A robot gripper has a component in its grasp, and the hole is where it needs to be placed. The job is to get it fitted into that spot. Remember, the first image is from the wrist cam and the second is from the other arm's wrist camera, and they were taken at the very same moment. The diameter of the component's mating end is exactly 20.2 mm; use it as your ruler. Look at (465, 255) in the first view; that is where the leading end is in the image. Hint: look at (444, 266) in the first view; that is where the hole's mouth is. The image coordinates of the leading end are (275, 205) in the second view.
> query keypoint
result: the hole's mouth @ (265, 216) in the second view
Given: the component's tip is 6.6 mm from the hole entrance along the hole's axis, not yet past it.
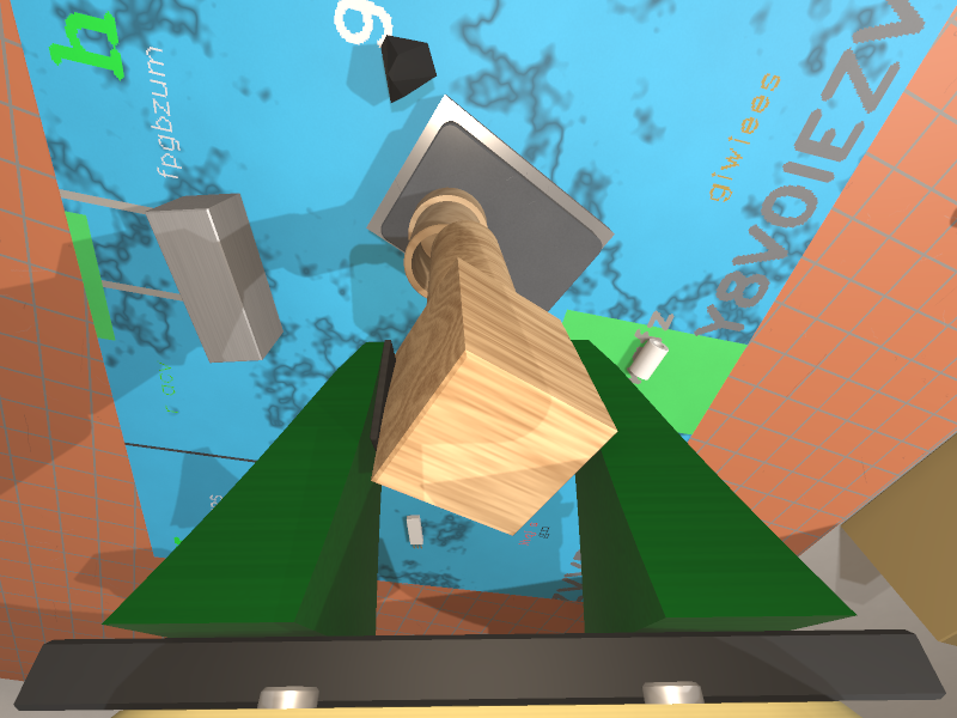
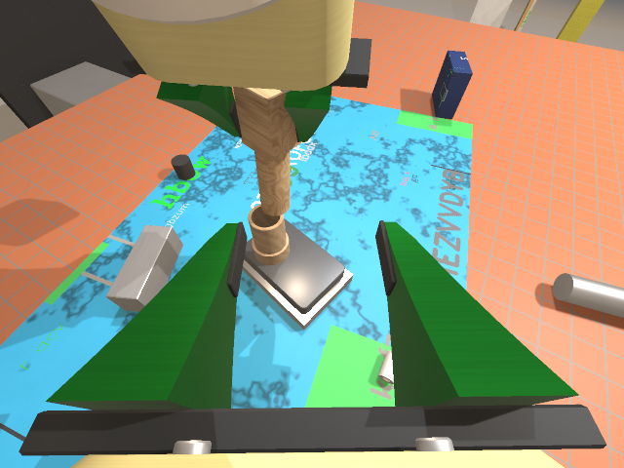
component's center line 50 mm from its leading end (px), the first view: (476, 335)
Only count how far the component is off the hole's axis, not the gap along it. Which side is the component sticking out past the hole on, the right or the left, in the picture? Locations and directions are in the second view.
right
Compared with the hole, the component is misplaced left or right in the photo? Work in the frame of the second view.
Right
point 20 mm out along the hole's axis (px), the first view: (441, 291)
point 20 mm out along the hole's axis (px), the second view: (262, 196)
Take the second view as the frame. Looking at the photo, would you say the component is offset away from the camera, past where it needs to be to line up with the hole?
Yes
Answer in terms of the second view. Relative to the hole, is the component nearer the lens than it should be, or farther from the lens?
Farther
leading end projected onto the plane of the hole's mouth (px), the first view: (465, 248)
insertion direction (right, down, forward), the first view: [-0.02, -0.53, 0.85]
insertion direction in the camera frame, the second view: [-0.01, 0.59, 0.81]
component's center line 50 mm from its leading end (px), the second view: (271, 144)
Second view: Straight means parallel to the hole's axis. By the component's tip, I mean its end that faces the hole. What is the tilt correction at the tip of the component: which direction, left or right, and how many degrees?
Right, 3°
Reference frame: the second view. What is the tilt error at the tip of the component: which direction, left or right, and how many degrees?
Left, 3°
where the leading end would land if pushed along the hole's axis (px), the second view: (276, 211)
